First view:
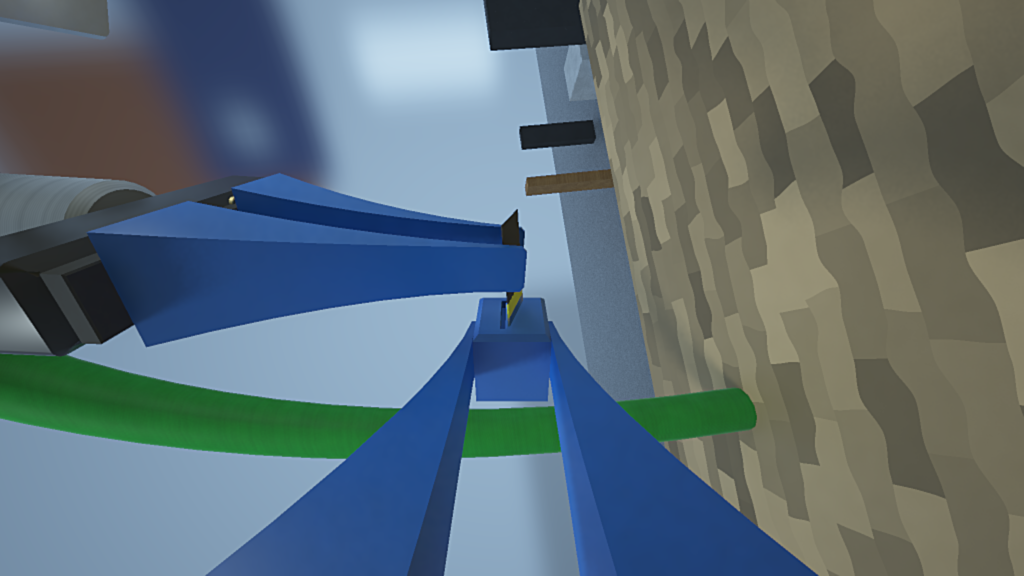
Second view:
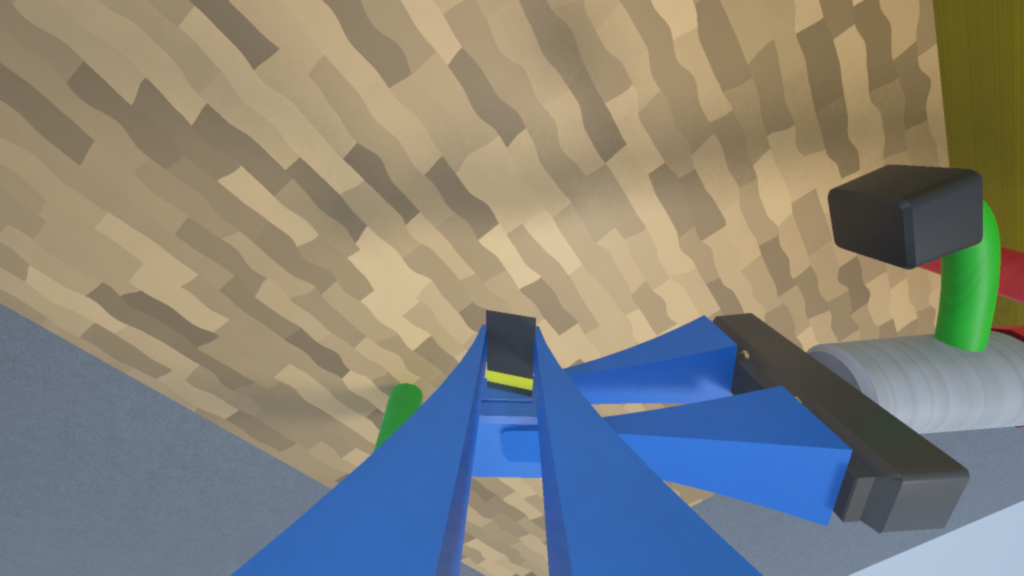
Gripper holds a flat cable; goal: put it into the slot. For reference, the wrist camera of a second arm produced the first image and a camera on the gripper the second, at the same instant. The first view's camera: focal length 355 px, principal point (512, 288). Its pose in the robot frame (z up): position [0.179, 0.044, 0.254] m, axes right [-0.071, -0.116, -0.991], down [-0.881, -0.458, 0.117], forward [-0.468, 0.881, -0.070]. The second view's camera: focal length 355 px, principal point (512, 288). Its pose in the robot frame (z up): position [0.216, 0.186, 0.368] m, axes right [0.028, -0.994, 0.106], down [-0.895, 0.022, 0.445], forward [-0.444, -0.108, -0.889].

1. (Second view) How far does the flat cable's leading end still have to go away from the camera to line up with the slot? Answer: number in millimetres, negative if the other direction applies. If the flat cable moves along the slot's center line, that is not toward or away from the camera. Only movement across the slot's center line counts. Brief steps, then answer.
The second view: tip at (509, 391), slot at (507, 401)
The first view: tip at (516, 312), slot at (503, 313)
Let g be the gap along the axis, d the offset away from the second view's camera, and s the offset to the right in the second view
s ≈ 0.9 mm
In the second view it looks 4.2 mm out along the axis: 0.77 g + 0.64 d = 4.2
In the first view it looks 5.3 mm across the axis (right is positive): 1.0 d - 0.02 s = 5.3
Solving: g = 1.0 mm, d = 5.3 mm
Answer: -5.3
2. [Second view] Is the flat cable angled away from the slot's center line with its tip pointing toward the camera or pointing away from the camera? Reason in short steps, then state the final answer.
Tip at (509, 391)
30 mm back along its center line: (510, 337)
If it were straight, that would be at (510, 334)
The difference has a component of 2.1 px toward the camera
At about 1.18 px/mm, that's 2.1 / 1.18 = 1.8 mm
Its rear end leans asin(1.8 / 30) = 3° that way, so its tip points away from the camera
Answer: Away
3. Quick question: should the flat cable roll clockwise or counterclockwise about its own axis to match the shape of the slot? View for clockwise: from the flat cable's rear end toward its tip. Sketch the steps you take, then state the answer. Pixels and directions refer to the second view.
Across its tip, its midline runs from (487, 386) to (531, 396)
Matched to the slot, that would run from (486, 391) to (532, 392)
So it's rolled about 16° clockwise
Answer: Counterclockwise
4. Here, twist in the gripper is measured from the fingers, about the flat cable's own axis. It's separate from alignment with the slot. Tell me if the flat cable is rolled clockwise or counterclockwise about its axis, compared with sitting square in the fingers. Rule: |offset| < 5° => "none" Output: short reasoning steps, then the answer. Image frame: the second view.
Across its tip, its midline runs from (487, 386) to (531, 396)
Square in the fingers, that would run from (486, 391) to (532, 392)
So it's rolled about 16° clockwise
Answer: Clockwise
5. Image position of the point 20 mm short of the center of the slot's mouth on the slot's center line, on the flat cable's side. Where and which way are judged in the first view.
(503, 270)
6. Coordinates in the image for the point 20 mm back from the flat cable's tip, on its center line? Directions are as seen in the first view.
(513, 269)
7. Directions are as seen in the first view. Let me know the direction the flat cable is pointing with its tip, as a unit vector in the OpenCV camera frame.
[0.06, 0.89, 0.46]
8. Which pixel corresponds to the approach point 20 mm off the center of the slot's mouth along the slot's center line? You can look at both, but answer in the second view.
(507, 363)
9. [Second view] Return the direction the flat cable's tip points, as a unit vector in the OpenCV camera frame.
[-0.02, 0.90, 0.43]
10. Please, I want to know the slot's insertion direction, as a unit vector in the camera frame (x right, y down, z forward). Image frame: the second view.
[-0.02, 0.92, 0.38]
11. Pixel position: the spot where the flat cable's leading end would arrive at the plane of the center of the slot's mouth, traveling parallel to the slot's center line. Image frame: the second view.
(509, 393)
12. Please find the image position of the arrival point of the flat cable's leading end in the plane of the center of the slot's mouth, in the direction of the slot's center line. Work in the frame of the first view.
(516, 314)
